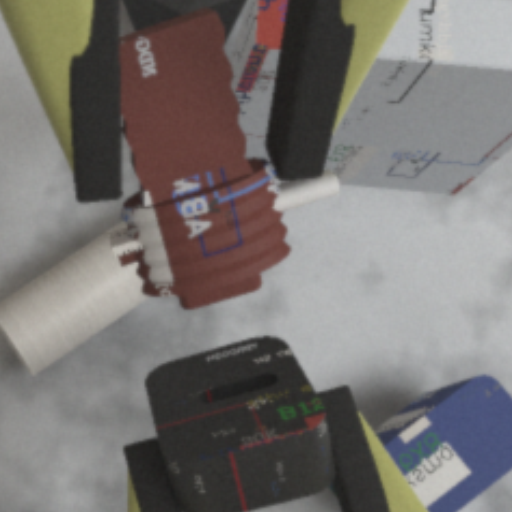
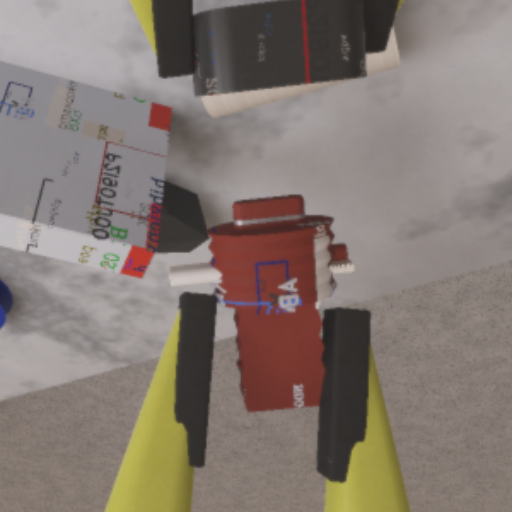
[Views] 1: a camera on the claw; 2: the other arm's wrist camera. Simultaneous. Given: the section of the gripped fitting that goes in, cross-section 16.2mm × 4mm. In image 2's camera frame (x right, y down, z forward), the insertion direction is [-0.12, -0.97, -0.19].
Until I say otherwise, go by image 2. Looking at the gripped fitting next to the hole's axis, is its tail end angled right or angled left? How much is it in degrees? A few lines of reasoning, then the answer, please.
Tip at [267, 198]
50 mm back along its center line: [282, 398]
If it were straight, that would be at [283, 401]
The difference has a component of 0.6 px left
At about 4.21 px/mm, that's 0.6 / 4.21 = 0.1 mm
Its tail end leans asin(0.1 / 50) = 0° that way
So: 0°
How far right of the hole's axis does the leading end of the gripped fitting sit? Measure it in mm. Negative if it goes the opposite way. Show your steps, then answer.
Tip at [267, 198], hole at [259, 88]
Gap along the axis ≈ 24.6 mm
Pushed straight in, it lands at [259, 88]
Its miss has a component of 0.2 px left
Scale that way ≈ 4.61 px/mm
Offset = 0.2 / 4.61 = 0.0 mm
So: 0.0
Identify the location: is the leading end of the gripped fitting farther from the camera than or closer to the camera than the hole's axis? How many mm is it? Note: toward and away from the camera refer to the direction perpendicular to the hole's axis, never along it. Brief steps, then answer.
Image 2: tip at [267, 198], hole at [259, 88]
Image 1: tip at [221, 296], hole at [238, 388]
Let g be the gap along the axis, d the offset away from image 2's camera, and s the offset to the right in image 2
s ≈ 0.0 mm
In image 2 it looks 24.6 mm out along the axis: 1.0 g - 0.01 d = 24.6
In image 1 it looks 18.0 mm out along the axis: 0.82 g + 0.56 d - 0.14 s = 18.0
Solving: g = 24.6 mm, d = -3.8 mm
So: 3.8 mm closer
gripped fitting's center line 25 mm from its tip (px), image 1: [192, 175]
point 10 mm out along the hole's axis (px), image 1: [228, 349]
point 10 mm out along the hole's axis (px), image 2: [262, 133]
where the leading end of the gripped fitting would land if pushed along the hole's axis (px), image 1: [245, 396]
